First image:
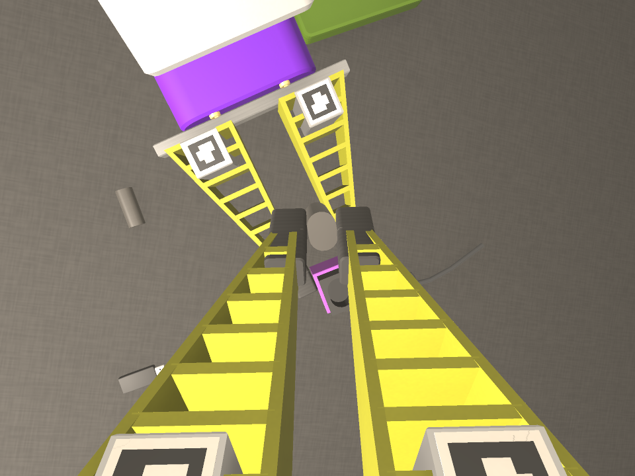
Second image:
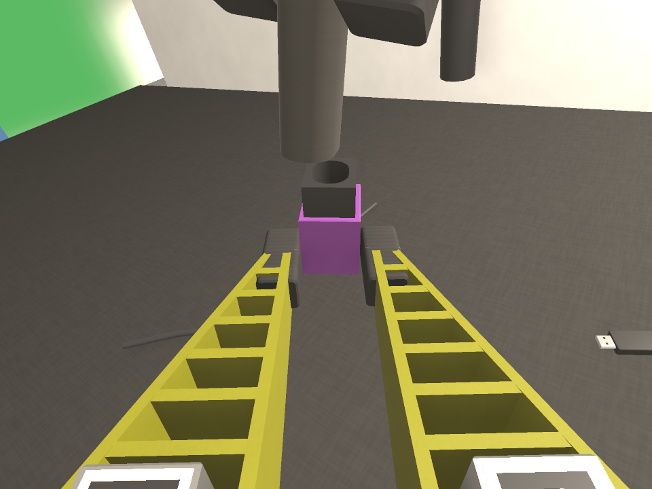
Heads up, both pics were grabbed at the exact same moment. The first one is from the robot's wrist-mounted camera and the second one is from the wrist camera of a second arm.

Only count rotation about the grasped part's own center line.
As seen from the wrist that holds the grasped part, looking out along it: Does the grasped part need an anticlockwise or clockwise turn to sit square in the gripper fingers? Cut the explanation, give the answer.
clockwise
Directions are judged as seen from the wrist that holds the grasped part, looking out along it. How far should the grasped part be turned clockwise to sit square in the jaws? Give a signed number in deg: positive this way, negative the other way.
+8
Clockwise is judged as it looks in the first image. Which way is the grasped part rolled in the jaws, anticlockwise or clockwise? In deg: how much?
anticlockwise, 8°
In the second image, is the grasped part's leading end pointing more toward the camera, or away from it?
away
